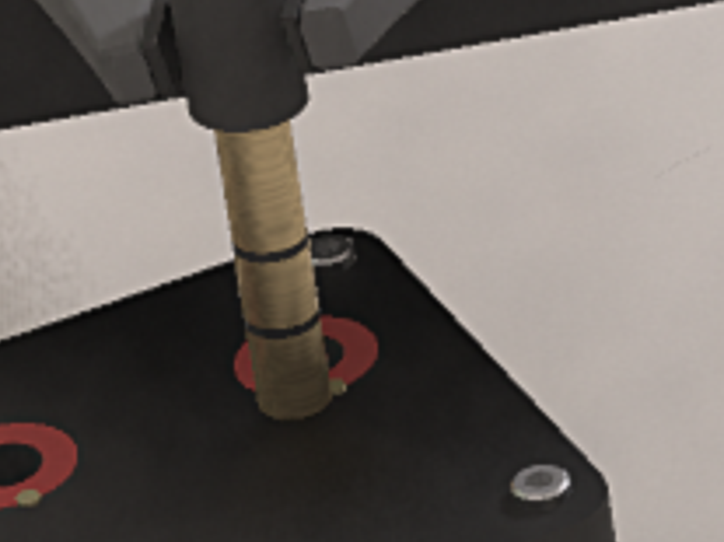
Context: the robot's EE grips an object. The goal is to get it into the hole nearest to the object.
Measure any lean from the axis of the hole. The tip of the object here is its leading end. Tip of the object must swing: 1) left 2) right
2
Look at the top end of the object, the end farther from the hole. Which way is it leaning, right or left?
Right
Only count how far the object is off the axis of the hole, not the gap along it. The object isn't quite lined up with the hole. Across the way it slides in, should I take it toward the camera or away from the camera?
away
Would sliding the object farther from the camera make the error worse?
No
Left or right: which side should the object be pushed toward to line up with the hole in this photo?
right
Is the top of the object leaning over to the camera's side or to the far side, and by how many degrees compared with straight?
To the far side, 2 degrees.
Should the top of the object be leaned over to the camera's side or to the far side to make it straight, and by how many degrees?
To the camera's side, 2 degrees.
